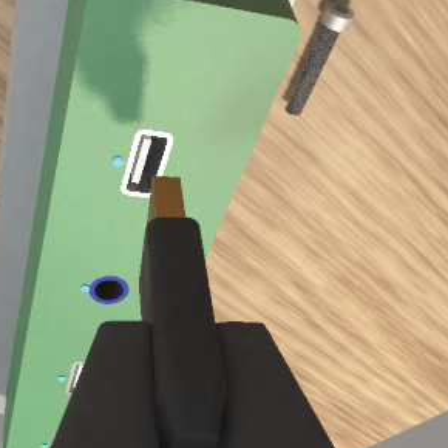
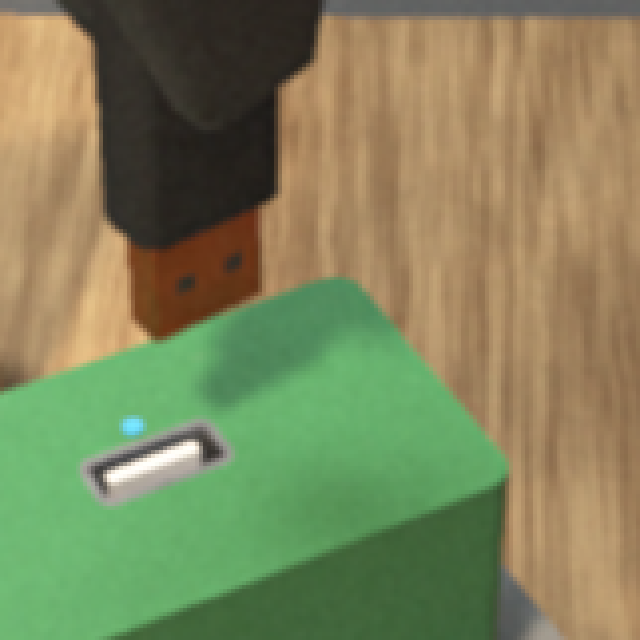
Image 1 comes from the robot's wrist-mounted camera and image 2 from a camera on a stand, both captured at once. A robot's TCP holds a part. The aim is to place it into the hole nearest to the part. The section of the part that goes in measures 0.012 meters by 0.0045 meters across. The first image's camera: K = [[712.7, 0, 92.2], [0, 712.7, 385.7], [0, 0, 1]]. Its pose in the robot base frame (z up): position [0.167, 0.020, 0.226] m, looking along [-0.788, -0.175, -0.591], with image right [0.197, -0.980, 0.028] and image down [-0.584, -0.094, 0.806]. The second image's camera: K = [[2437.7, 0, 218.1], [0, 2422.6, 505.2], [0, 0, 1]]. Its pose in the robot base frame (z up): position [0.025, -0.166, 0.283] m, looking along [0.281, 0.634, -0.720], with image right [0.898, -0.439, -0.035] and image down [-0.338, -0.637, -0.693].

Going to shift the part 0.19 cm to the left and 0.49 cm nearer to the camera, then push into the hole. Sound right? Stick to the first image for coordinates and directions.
No. That move goes the wrong way. Twist the part 9° clockwise, as seen from its tail end. Shift the part 0.19 cm to the left and 0.49 cm further from the camera. Then push it straight in.
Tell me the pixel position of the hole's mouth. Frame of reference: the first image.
(146, 165)
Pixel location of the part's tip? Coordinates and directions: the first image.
(162, 206)
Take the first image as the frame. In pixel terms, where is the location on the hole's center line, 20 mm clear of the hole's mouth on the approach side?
(154, 238)
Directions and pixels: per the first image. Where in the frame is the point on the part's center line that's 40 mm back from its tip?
(184, 399)
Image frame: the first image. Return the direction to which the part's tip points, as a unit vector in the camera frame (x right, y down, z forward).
[-0.01, -0.79, 0.61]
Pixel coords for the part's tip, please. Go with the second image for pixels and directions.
(197, 308)
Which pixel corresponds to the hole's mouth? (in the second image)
(156, 462)
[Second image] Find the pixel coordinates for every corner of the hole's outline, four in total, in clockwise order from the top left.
(86, 467), (202, 424), (226, 456), (108, 500)
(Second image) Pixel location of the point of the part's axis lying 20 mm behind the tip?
(190, 132)
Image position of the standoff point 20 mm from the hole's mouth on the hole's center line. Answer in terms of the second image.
(144, 309)
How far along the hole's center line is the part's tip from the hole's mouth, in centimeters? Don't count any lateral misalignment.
1.79 cm
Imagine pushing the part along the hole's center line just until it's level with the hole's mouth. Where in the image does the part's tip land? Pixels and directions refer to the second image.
(204, 444)
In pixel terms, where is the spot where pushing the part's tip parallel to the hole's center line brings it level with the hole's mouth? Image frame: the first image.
(153, 141)
